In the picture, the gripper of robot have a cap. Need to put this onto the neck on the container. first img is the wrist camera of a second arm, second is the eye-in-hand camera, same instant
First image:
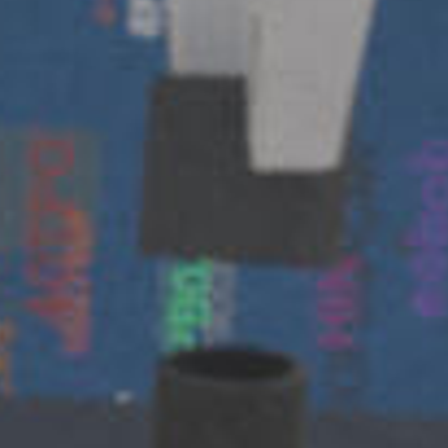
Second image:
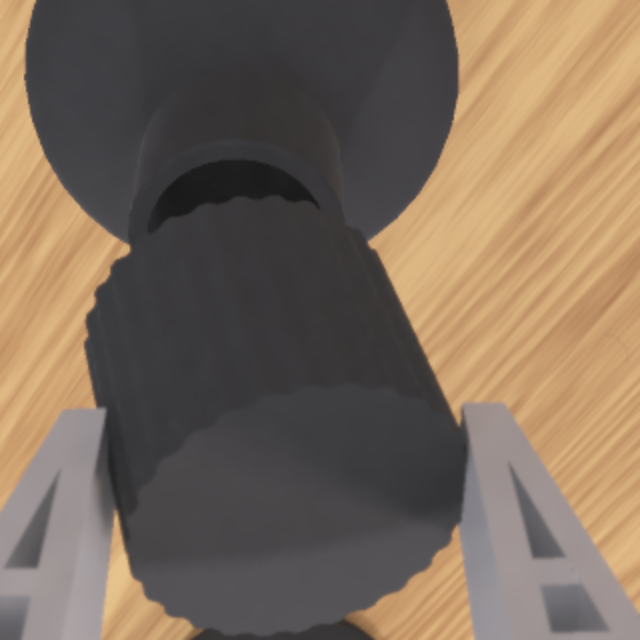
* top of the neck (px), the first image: (232,364)
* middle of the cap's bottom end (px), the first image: (238,261)
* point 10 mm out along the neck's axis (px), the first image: (235,290)
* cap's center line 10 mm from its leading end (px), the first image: (244,184)
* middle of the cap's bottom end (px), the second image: (239,323)
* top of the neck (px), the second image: (237,239)
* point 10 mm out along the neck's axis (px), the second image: (235,296)
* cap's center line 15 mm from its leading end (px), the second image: (279,444)
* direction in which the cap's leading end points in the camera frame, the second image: [-0.26, -0.62, 0.74]
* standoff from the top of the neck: 13.7 mm
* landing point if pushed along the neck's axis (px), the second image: (242,242)
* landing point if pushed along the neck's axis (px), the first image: (234,363)
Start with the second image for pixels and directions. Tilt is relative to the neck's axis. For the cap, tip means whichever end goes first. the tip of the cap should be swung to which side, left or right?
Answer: right
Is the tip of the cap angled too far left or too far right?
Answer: Too far left
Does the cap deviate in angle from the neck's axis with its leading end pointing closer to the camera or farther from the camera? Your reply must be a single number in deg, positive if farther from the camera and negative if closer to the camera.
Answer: -6
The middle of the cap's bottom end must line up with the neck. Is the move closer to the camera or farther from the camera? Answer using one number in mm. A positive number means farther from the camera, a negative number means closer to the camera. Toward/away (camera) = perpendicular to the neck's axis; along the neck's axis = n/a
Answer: -0.4
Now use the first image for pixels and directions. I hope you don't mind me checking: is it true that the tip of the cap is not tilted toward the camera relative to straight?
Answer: No
